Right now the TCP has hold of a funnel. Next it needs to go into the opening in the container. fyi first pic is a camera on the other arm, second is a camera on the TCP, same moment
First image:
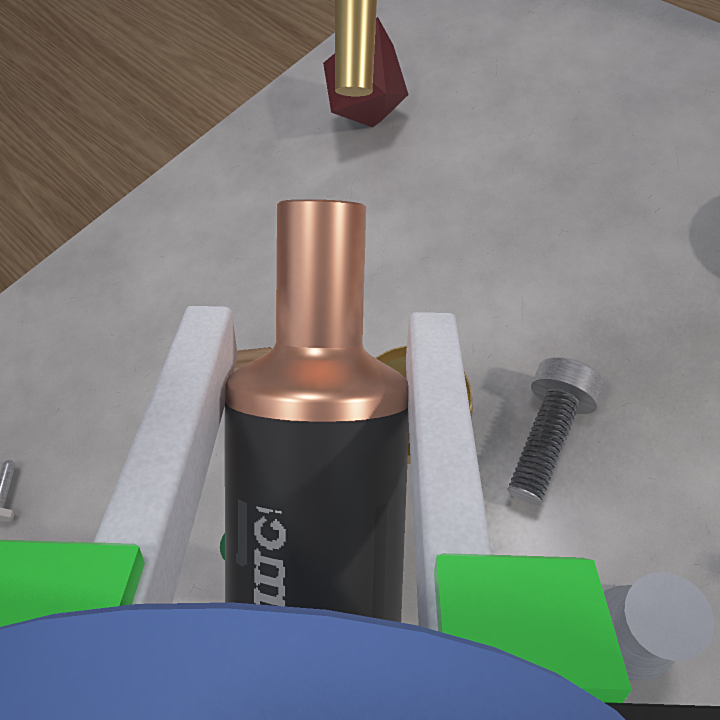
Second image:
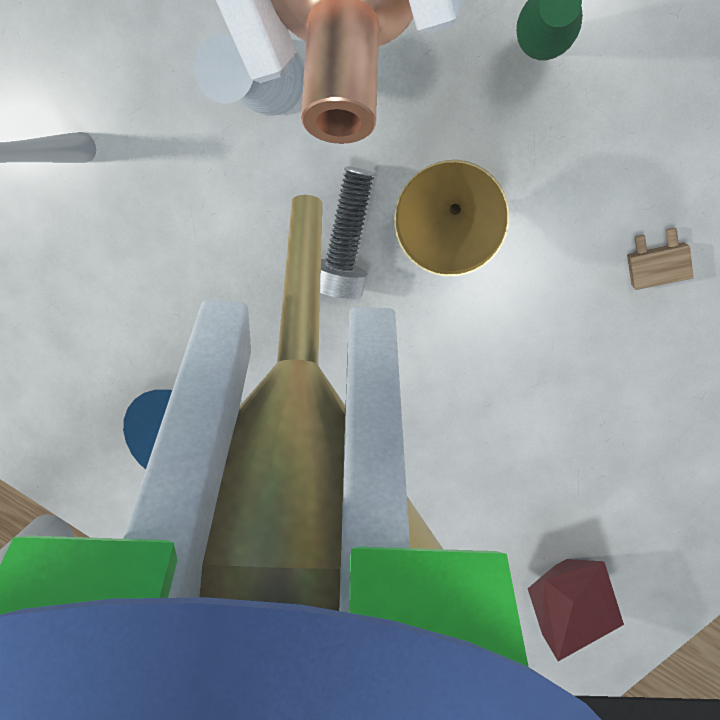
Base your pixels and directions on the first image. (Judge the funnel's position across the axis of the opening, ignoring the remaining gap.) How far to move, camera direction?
3 mm away from the camera.

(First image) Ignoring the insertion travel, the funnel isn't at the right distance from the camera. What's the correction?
Move it farther from the camera.

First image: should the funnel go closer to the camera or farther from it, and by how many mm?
farther from the camera, 3 mm

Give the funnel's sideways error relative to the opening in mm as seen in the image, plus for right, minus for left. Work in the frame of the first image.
+5 mm

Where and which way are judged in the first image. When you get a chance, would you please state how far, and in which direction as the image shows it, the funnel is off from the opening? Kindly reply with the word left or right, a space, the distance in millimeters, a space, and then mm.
right 5 mm

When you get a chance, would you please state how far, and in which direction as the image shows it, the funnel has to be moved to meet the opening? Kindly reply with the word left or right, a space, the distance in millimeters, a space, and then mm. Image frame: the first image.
left 5 mm
